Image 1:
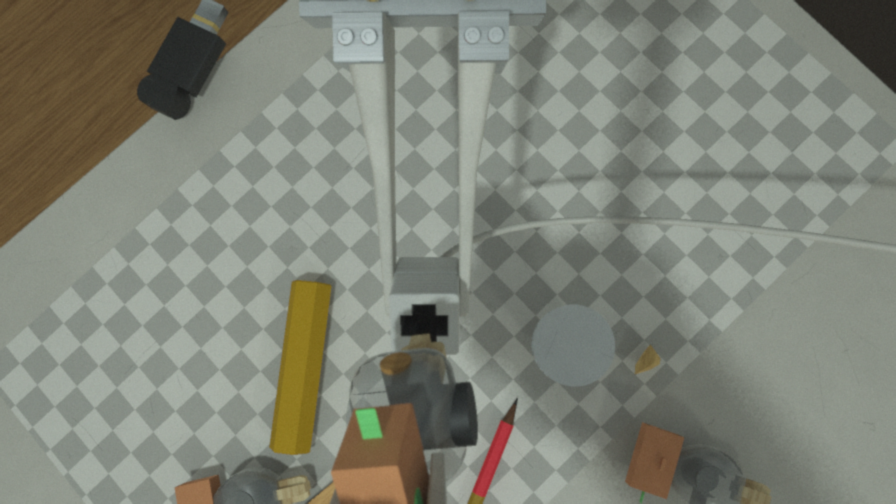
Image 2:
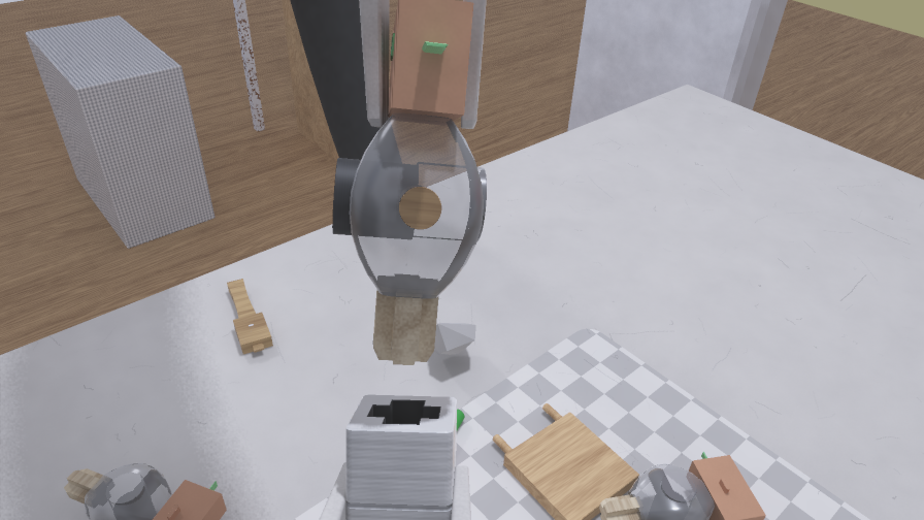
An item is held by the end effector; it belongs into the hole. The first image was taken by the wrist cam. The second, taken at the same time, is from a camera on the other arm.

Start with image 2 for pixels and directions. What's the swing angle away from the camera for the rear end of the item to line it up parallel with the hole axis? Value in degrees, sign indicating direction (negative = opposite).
0
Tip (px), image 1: (425,349)
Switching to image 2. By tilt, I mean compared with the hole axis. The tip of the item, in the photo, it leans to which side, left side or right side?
left
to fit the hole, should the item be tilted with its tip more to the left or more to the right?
right
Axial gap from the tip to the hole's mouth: 13 mm
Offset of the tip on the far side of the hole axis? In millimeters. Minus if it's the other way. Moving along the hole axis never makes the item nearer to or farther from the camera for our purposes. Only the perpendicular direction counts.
+2
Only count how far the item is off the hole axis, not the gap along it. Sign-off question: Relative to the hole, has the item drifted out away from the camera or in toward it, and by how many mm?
Out away from the camera, 2 mm
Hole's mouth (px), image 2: (404,411)
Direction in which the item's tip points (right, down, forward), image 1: [0.09, -0.39, 0.92]
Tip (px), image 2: (402,358)
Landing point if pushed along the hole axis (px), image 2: (401,408)
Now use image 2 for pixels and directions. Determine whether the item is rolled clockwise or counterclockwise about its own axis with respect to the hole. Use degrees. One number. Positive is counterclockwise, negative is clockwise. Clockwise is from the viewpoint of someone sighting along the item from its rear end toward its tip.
+9
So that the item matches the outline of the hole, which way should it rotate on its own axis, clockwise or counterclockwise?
Clockwise
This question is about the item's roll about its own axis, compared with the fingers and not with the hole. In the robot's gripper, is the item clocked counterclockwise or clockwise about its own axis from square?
Counterclockwise
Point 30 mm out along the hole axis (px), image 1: (419,370)
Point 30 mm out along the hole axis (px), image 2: (405,293)
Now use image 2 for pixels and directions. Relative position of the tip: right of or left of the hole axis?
Left
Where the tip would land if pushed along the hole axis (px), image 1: (427,330)
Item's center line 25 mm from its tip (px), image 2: (410,260)
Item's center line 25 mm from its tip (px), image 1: (415,391)
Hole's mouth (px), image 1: (424,325)
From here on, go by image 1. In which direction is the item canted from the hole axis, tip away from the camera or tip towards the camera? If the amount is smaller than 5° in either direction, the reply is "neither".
neither
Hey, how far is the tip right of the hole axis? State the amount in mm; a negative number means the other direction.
+1
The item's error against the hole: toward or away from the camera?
Away
